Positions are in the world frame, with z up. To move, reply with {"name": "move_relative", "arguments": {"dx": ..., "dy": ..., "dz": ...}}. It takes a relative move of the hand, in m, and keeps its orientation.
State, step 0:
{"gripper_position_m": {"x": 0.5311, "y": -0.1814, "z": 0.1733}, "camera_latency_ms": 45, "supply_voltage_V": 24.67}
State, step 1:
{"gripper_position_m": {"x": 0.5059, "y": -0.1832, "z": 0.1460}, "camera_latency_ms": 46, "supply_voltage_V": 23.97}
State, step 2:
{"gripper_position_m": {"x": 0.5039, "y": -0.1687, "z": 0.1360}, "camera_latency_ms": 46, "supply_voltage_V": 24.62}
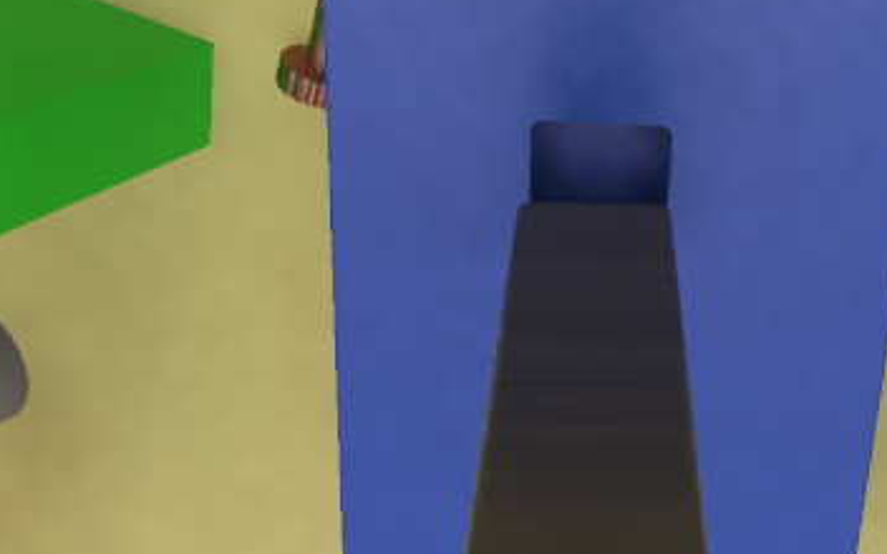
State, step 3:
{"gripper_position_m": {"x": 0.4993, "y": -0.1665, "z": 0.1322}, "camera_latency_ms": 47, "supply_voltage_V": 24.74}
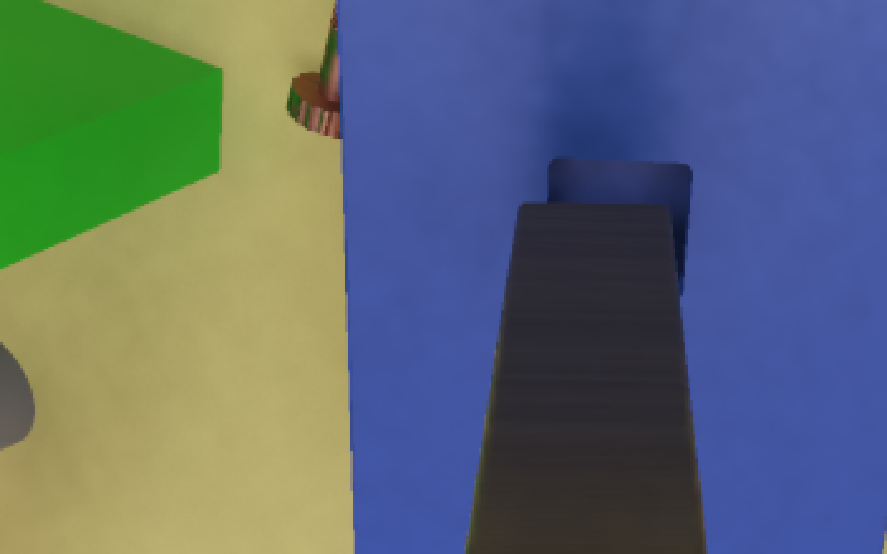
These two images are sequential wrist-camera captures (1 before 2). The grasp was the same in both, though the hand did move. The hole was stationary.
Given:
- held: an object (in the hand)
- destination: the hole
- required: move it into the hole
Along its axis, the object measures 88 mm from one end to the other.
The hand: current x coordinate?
0.4993
